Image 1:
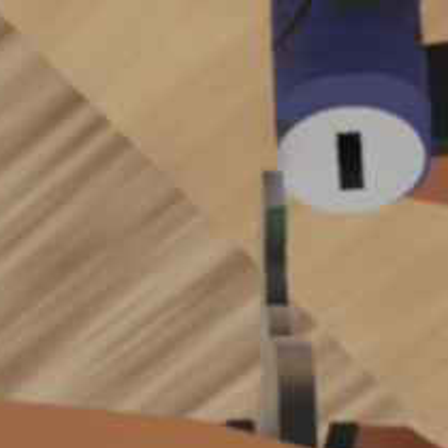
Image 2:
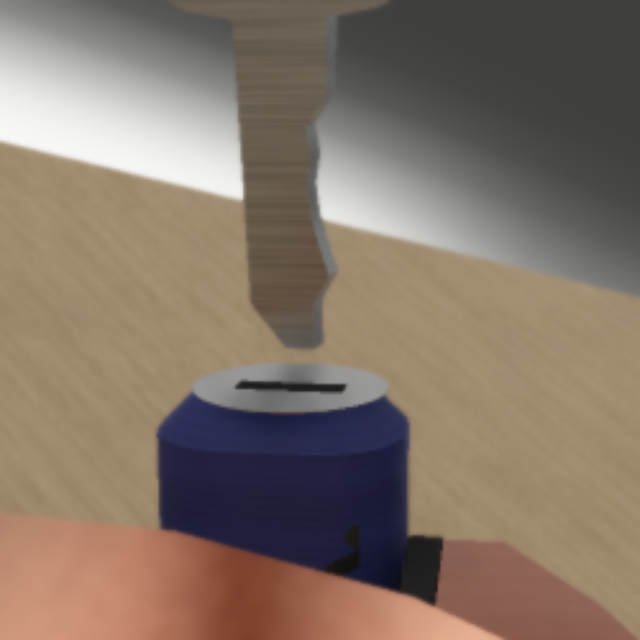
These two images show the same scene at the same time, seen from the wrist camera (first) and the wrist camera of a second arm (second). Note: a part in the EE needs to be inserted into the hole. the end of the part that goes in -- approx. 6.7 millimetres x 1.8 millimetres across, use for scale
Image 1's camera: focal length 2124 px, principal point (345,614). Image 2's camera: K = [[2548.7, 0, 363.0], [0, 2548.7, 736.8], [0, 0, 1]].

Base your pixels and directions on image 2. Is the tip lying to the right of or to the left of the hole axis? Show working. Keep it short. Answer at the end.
Tip at (304,345), hole at (290,387)
Gap along the axis ≈ 1.1 mm
Pushed straight in, it lands at (304,362)
Its miss has a component of 14.1 px to the right
Scale that way ≈ 15.21 px/mm
Offset = 14.1 / 15.21 = 0.9 mm
Answer: right
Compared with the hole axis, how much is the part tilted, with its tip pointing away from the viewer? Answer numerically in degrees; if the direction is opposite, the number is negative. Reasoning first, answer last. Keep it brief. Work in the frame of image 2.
If it were straight, the part would be seen about 76° from end-on
It's seen about 78° from end-on
Its tail end leans 78 - 76 = 2° away from the viewer, so its tip points toward the viewer
Answer: -2
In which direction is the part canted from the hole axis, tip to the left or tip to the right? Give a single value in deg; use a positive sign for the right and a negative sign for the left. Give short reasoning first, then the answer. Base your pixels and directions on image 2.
Tip at (304,345)
20 mm back along its center line: (287,37)
If it were straight, that would be at (301,37)
The difference has a component of 14.6 px to the left
At about 15.64 px/mm, that's 14.6 / 15.64 = 0.9 mm
Its tail end leans asin(0.9 / 20) = 3° that way, so its tip points to the right
Answer: 3
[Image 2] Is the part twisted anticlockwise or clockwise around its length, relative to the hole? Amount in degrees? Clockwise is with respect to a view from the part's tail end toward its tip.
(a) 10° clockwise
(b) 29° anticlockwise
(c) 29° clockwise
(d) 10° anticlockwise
a
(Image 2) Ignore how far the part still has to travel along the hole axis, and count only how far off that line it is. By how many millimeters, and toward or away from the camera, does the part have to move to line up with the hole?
6.7 mm toward the camera.
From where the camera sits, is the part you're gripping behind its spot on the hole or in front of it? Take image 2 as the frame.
Behind
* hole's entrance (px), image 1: (350,161)
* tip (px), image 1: (271,178)
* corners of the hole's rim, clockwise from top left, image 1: (335,132), (361,130), (364,188), (339,190)
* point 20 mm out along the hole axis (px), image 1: (362,344)
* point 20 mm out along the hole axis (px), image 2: (287,70)
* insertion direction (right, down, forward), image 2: [0.00, 0.93, 0.38]
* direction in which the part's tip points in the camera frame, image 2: [0.05, 0.93, 0.36]
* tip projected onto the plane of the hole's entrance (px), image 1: (271,168)
